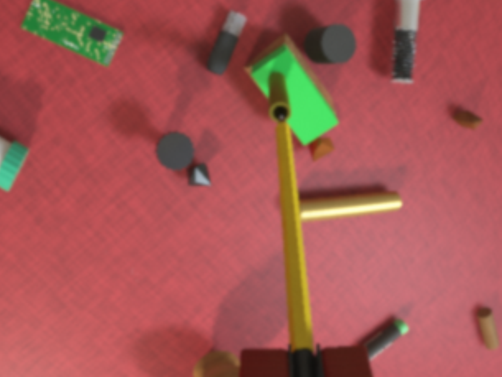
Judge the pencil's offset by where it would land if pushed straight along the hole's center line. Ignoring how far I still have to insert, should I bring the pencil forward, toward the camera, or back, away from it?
I should bring it back.
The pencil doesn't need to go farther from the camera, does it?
Yes, it does.
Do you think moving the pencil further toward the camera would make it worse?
Yes
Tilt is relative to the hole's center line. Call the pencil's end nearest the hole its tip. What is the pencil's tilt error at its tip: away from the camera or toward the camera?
The tip is off by 10° toward the camera.
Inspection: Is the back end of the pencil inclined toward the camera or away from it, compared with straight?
The back end is inclined 10° away from the camera.
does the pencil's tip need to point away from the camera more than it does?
yes
